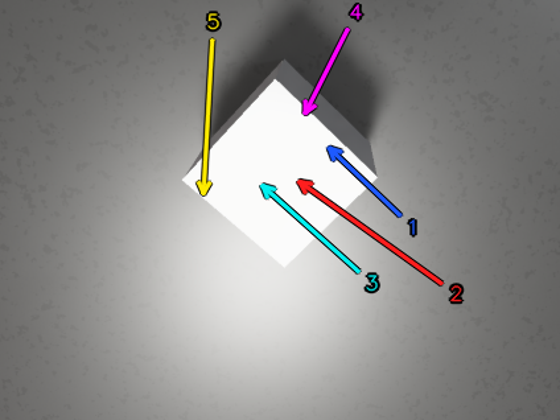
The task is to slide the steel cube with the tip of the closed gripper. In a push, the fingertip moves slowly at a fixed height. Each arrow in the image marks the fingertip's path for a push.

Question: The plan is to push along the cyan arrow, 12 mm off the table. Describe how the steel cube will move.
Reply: It slides, and turns clockwise by about 35° (seen from above).
